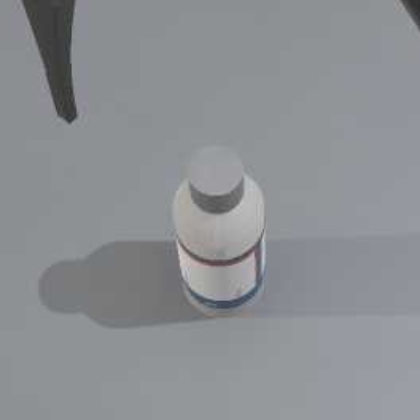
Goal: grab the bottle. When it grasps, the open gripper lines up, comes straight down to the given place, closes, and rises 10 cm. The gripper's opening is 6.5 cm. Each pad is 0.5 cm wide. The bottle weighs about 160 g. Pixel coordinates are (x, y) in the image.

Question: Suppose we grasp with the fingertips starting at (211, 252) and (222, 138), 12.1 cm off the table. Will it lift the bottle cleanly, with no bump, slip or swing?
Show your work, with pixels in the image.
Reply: Way in: clear.
The fingers overlap it by 2.5 cm from their tips.
Width at the pads: 2.8 cm
Once gripped, the pads press on it about 15° from head-on.
Weight: about 160 g
Center of mass: (220, 237), 0.0 cm horizontally from the middle of where it's gripped
The pads can hold that.
Answer: Yes.
